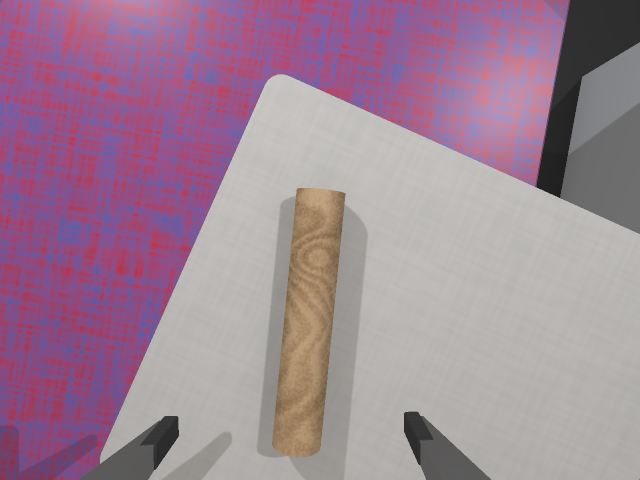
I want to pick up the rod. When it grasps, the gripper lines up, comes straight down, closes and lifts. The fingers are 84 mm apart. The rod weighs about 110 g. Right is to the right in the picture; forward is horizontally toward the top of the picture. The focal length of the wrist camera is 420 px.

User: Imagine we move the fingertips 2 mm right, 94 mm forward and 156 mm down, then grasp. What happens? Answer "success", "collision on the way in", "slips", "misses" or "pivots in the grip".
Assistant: success

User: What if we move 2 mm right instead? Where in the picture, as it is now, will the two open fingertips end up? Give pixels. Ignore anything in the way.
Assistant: (184, 426) and (409, 422)

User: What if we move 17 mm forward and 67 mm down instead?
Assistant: (220, 338) and (378, 335)

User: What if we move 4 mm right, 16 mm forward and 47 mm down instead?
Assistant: (219, 348) and (392, 345)

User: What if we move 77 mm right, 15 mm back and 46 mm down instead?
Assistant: (369, 413) and (542, 410)

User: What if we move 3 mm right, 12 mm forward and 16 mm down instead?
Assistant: (198, 378) and (402, 375)

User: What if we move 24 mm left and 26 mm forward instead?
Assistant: (114, 356) and (339, 352)

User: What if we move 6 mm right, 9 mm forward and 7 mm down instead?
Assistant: (200, 396) and (416, 393)
